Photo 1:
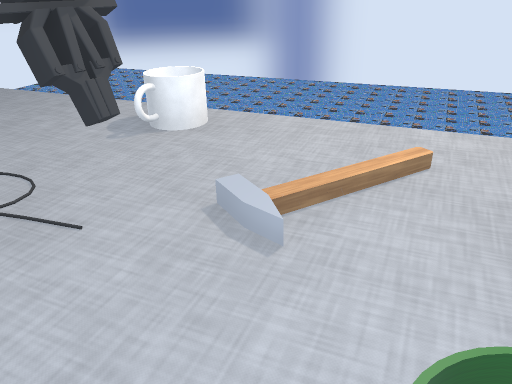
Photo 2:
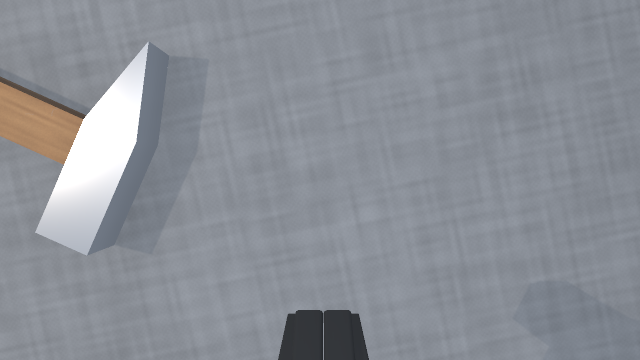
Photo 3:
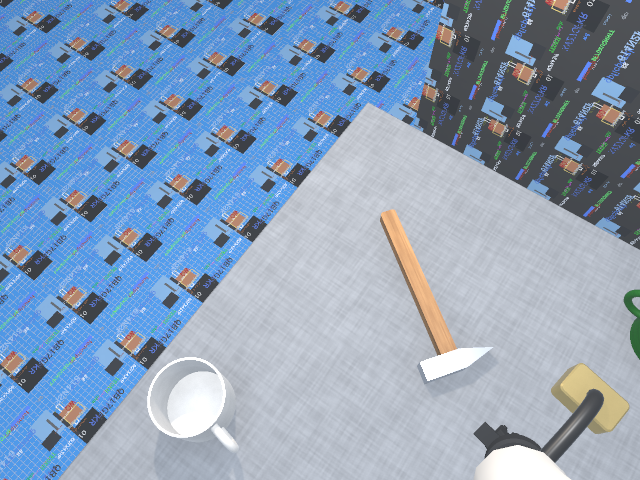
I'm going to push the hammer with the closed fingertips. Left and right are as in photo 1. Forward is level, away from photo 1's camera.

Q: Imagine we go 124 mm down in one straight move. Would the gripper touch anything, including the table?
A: Yes
